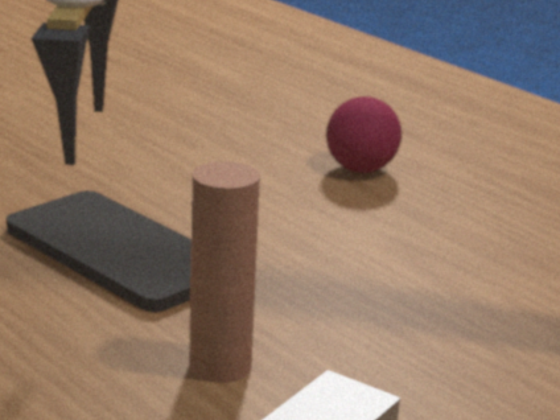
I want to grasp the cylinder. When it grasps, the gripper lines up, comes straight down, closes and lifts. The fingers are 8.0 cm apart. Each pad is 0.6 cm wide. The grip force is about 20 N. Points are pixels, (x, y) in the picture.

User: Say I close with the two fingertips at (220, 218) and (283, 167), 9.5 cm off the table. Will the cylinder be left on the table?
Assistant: Yes
